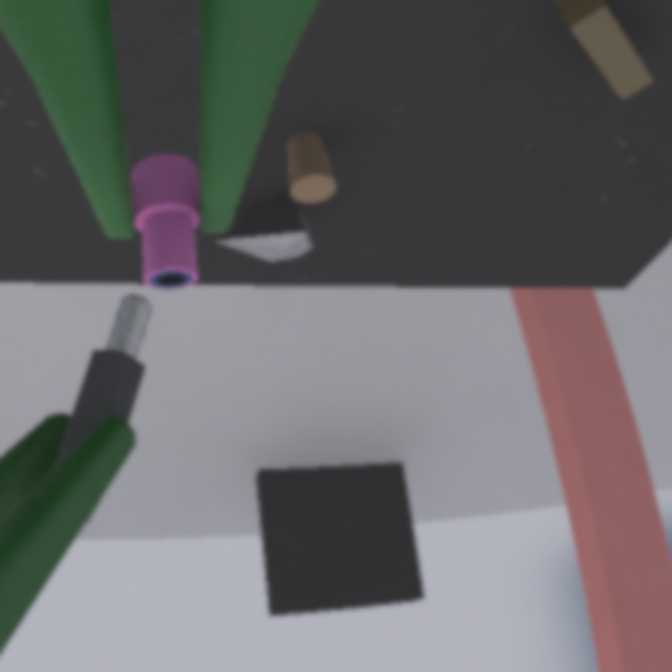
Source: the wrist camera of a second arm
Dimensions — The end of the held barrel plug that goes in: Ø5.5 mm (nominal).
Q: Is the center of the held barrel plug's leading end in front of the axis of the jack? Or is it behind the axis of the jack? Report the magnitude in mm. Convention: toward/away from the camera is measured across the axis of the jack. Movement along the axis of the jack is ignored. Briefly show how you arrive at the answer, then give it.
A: Leading end at [138, 299], jack at [170, 279]
Gap along the axis ≈ 9.0 mm
Pushed straight in, it lands at [136, 250]
Its miss has a component of 30.4 px toward the viewer
Scale that way ≈ 2.4 px/mm
Offset = 30.4 / 2.4 = 12.7 mm
So: 12.7 mm in front
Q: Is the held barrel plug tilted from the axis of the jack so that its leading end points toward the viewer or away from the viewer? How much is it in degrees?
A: 2 degrees toward
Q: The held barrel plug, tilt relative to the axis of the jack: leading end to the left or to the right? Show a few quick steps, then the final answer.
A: Leading end at [138, 299]
20 mm back along its center line: [102, 412]
If it were straight, that would be at [144, 415]
The difference has a component of 41.8 px to the left
At about 6.31 px/mm, that's 41.8 / 6.31 = 6.6 mm
Its rear end leans asin(6.6 / 20) = 19° that way, so its leading end points to the right
So: Right
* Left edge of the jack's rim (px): [155, 280]
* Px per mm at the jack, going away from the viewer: 2.2
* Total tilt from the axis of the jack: 19 degrees
